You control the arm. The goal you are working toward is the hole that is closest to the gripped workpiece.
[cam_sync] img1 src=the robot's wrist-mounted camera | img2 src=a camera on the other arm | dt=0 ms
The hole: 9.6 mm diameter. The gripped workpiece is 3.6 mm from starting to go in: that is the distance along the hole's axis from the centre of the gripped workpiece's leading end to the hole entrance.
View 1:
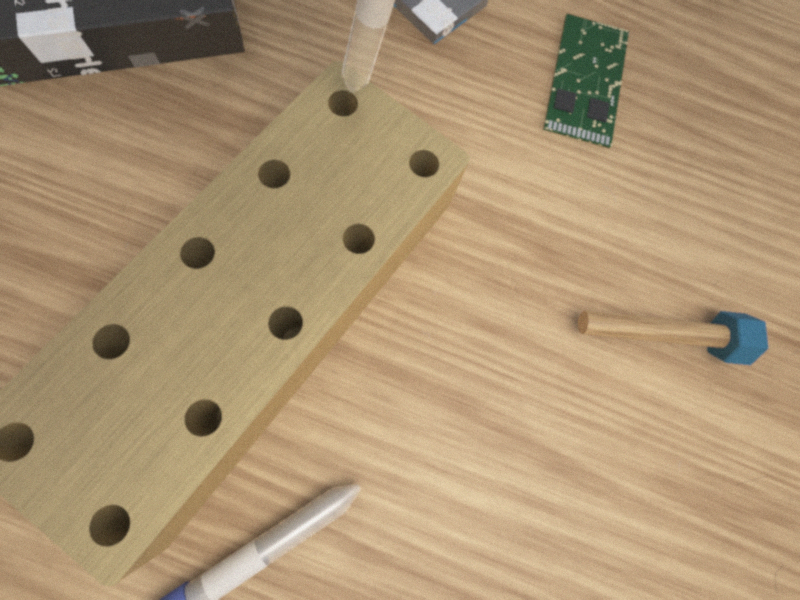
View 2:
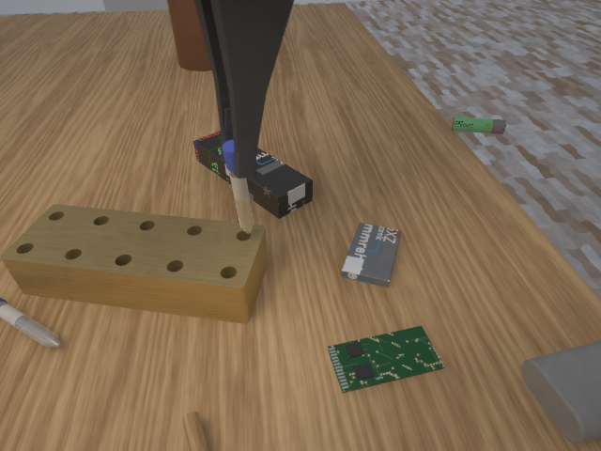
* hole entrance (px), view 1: (343, 103)
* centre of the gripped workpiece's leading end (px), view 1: (352, 89)
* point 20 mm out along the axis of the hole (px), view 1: (341, 57)
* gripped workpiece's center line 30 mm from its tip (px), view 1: (369, 23)
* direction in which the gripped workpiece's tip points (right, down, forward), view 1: [-0.24, 0.14, 0.96]
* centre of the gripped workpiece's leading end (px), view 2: (248, 232)
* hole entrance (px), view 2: (243, 235)
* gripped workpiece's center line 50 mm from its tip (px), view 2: (237, 173)
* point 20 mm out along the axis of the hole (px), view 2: (240, 210)
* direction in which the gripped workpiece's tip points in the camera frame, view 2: [0.02, 0.64, 0.77]
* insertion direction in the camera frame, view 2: [0.01, 0.76, 0.64]
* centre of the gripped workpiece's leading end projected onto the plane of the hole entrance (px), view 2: (249, 237)
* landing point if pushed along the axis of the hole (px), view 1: (352, 96)
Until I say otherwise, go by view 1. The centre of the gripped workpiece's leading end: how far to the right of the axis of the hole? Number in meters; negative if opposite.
0.003
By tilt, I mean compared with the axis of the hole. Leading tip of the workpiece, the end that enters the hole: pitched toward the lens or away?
Away
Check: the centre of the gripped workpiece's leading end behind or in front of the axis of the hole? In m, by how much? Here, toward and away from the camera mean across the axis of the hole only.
behind, 0.002 m
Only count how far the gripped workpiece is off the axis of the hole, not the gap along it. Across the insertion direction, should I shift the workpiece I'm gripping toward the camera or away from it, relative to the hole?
I should shift it toward the camera.
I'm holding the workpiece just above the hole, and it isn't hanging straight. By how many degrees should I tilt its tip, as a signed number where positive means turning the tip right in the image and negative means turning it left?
8°
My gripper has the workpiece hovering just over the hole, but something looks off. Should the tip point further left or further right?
Further right.
